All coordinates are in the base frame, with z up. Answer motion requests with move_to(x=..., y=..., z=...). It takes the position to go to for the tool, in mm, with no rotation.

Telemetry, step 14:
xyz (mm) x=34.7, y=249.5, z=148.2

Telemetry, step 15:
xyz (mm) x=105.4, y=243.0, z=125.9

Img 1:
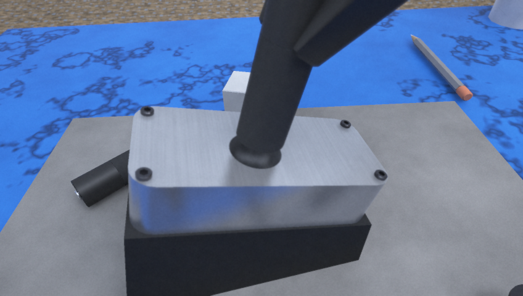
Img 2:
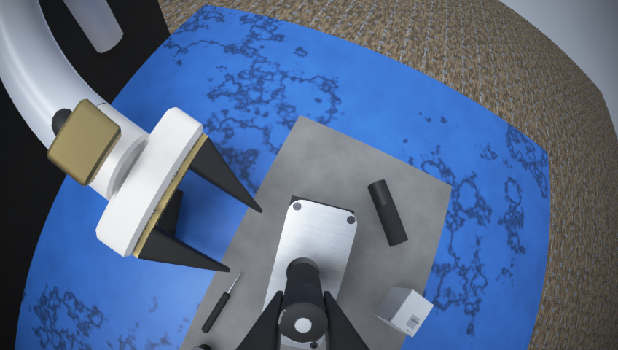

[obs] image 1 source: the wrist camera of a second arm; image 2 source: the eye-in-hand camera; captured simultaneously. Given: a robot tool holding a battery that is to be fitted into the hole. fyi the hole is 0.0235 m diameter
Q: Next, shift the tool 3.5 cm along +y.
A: move_to(x=105.4, y=278.0, z=125.9)
